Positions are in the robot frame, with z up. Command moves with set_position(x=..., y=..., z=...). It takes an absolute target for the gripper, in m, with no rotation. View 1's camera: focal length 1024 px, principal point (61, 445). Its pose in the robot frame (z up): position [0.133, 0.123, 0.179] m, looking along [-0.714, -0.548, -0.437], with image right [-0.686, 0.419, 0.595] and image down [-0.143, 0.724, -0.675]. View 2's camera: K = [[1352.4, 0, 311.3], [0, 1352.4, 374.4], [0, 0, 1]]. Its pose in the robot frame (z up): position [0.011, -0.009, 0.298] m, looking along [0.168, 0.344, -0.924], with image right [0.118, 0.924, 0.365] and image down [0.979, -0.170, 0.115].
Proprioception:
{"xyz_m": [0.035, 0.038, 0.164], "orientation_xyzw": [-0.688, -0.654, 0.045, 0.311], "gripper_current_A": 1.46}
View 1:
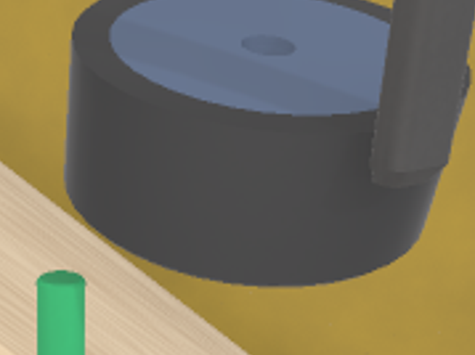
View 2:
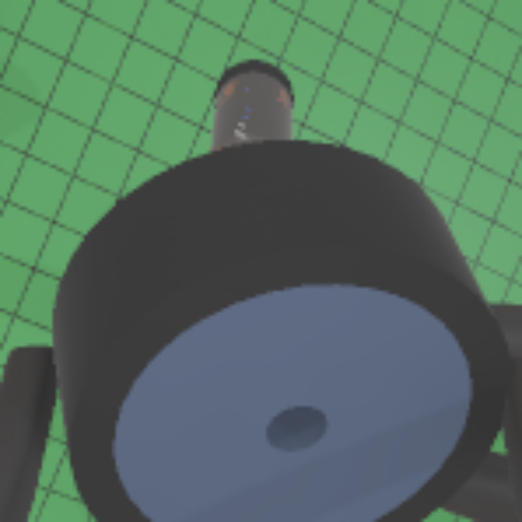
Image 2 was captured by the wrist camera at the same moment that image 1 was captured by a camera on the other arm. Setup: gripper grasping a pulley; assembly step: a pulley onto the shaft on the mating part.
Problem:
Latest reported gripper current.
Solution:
1.46 A
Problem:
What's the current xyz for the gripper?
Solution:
[0.035, 0.038, 0.164]
